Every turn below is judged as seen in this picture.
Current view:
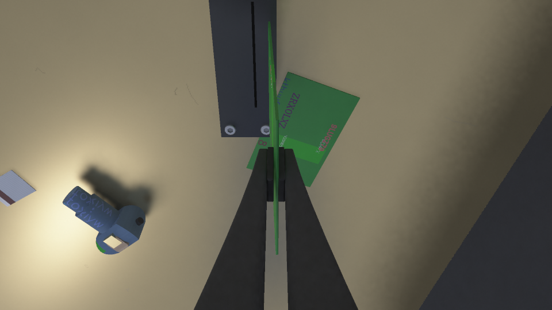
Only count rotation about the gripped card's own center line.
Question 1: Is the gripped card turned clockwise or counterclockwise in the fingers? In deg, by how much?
0°
